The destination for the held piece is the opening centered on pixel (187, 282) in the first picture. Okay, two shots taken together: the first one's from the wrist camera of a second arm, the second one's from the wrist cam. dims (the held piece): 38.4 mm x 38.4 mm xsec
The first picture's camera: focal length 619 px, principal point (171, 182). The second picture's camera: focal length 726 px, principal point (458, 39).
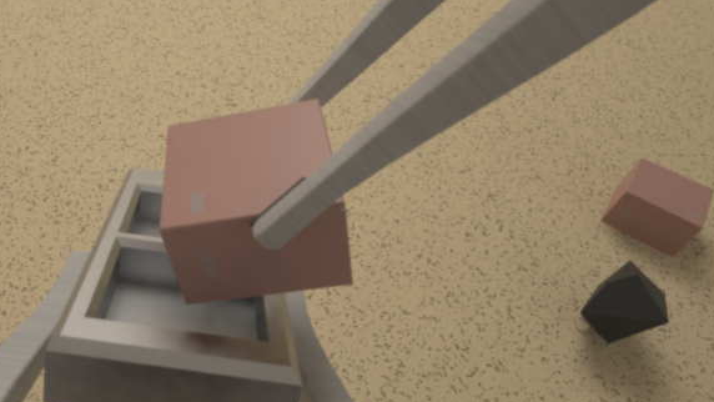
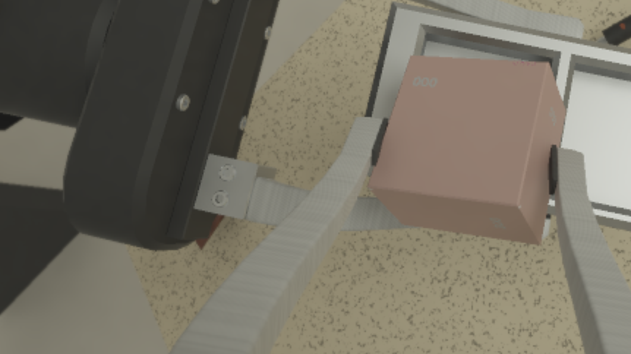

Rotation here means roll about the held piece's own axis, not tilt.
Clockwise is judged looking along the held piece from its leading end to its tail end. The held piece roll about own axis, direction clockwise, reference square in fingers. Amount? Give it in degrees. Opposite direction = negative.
-6
